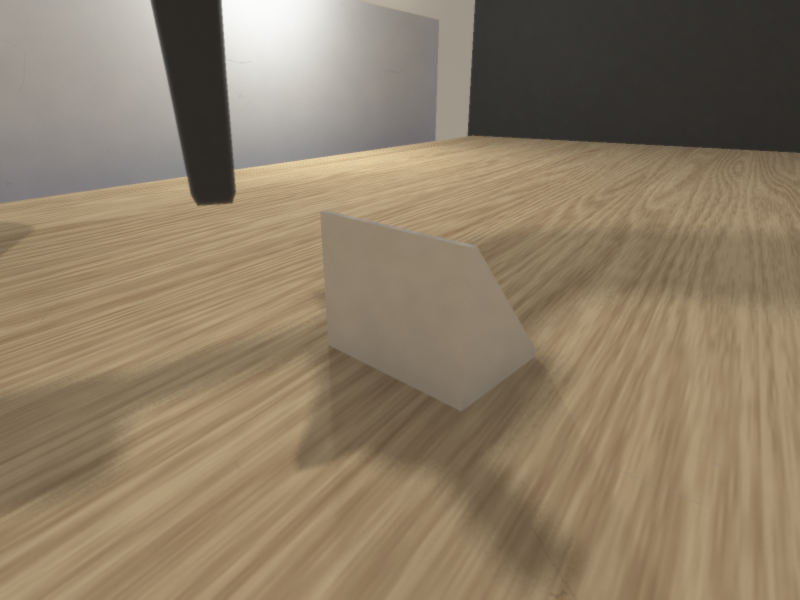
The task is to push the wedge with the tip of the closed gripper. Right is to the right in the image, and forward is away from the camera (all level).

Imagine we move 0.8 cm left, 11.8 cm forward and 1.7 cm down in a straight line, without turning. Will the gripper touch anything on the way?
No
